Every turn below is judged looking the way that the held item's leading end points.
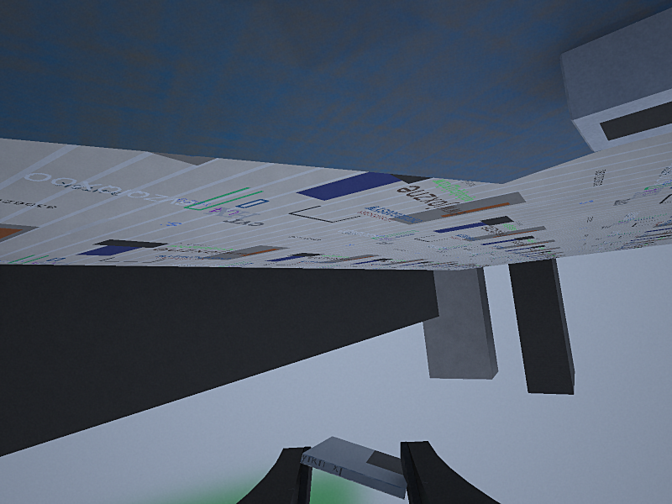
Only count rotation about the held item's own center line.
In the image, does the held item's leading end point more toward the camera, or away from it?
Away
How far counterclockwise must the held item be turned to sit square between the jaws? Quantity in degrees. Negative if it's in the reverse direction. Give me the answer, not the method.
18
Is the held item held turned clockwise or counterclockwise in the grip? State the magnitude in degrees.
Clockwise, 18°
